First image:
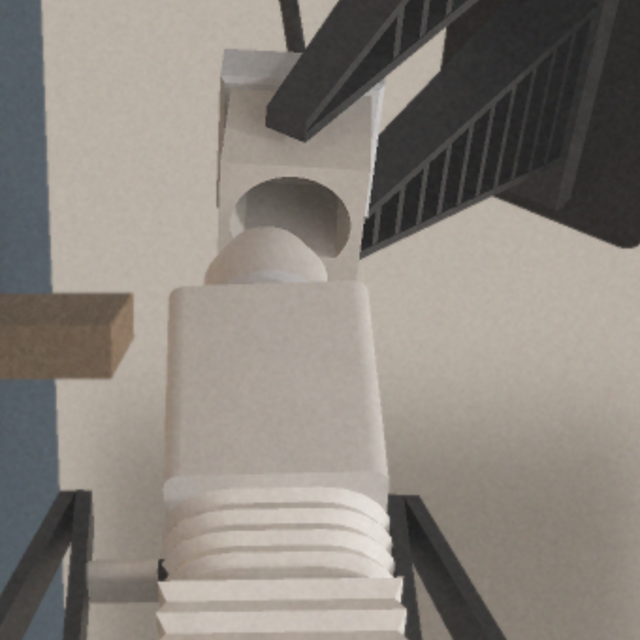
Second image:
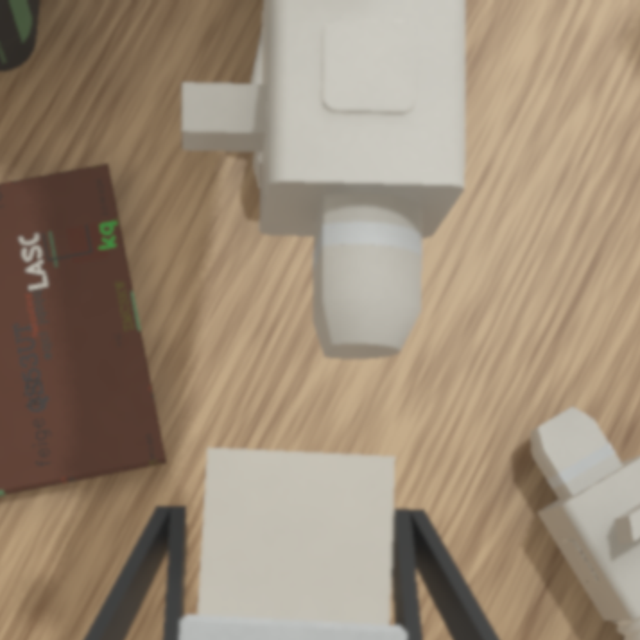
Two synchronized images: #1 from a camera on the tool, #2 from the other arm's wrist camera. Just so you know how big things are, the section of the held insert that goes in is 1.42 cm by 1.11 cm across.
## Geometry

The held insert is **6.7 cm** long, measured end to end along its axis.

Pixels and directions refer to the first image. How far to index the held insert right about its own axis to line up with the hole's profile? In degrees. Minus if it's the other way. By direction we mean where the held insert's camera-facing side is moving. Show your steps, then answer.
Across its tip, its midline runs from (222,260) to (306,257)
Matched to the hole, that would run from (222,259) to (306,259)
So it's rolled about 3° left
Answer: 3

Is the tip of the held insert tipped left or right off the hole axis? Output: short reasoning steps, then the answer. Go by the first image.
Tip at (264,259)
50 mm back along its center line: (278,616)
If it were straight, that would be at (230,603)
The difference has a component of 49.4 px right
At about 10.87 px/mm, that's 49.4 / 10.87 = 4.5 mm
Its tail end leans asin(4.5 / 50) = 5° that way, so its tip points left
Answer: Left

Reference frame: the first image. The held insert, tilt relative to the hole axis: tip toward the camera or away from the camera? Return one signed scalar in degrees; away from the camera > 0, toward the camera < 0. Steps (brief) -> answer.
If it were straight, the held insert would be seen about 39° from end-on
It's seen about 41° from end-on
Its tail end leans 41 - 39 = 2° away from the camera, so its tip points toward the camera
Answer: -2

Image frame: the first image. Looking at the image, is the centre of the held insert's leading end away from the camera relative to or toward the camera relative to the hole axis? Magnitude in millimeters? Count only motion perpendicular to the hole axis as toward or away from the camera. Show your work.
The first image: tip at (264,259), hole at (290,226)
The second image: tip at (354,351), hole at (298,468)
Let g be the gap along the axis, d the offset away from the first image's camera, and s the offset to the right in the first image
s ≈ -2.7 mm
In the first image it looks 3.9 mm out along the axis: 0.61 g + 0.79 d + 0.01 s = 3.9
In the second image it looks 12.8 mm out along the axis: 0.98 g + 0.18 s = 12.8
Solving: g = 13.6 mm, d = -5.5 mm
Answer: 5.5 mm toward
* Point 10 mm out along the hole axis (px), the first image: (285,277)
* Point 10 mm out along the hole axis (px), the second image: (303,374)
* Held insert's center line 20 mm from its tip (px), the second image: (356,169)
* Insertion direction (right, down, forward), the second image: [-0.06, 0.98, -0.17]
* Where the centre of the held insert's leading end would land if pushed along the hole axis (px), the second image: (349,475)
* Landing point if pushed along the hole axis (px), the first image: (271,190)

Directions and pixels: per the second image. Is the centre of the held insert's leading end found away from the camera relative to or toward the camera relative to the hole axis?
Away

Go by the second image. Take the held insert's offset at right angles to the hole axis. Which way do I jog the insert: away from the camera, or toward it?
toward
